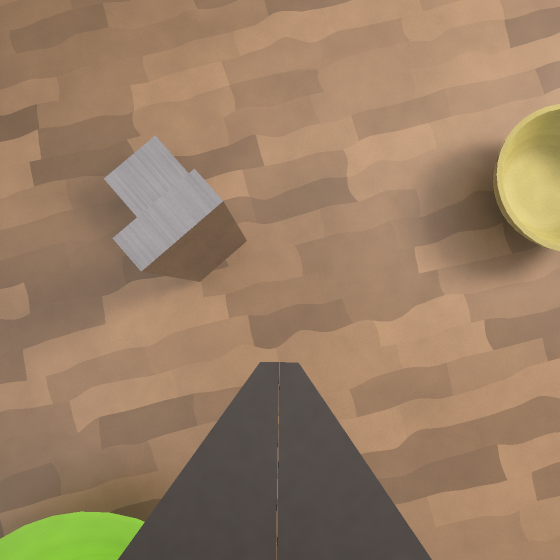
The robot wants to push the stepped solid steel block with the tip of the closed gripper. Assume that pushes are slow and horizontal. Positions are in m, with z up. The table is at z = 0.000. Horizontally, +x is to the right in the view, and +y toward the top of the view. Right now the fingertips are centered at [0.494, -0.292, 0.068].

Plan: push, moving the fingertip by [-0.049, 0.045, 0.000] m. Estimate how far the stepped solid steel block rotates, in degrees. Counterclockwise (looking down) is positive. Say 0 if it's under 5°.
-13

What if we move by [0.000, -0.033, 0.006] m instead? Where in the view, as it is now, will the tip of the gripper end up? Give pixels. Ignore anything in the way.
[279, 475]

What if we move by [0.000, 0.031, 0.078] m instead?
[276, 279]

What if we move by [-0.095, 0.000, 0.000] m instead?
[25, 373]

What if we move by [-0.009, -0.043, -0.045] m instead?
[262, 433]

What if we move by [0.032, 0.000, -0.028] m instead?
[346, 357]

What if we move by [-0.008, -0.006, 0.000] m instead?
[256, 390]

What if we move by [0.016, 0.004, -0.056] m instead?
[307, 340]

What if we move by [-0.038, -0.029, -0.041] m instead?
[205, 409]
